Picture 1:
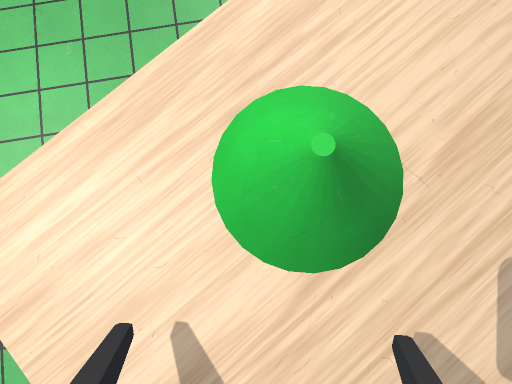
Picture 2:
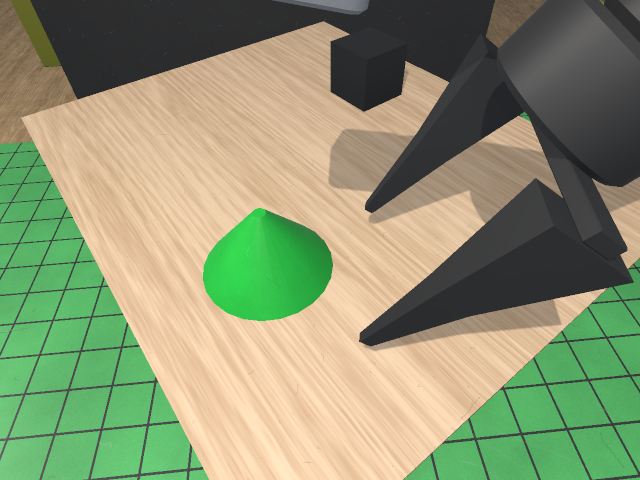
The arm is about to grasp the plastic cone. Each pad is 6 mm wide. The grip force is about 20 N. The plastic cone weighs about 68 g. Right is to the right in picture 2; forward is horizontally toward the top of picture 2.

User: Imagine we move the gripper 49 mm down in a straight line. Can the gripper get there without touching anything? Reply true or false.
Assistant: false
